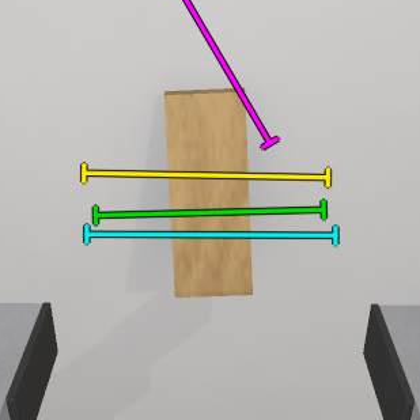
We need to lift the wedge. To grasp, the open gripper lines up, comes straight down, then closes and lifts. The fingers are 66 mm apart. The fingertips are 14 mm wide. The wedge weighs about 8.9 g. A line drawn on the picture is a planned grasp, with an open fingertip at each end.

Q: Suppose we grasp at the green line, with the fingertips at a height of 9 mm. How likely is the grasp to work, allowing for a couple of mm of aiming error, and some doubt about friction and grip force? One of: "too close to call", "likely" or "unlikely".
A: likely
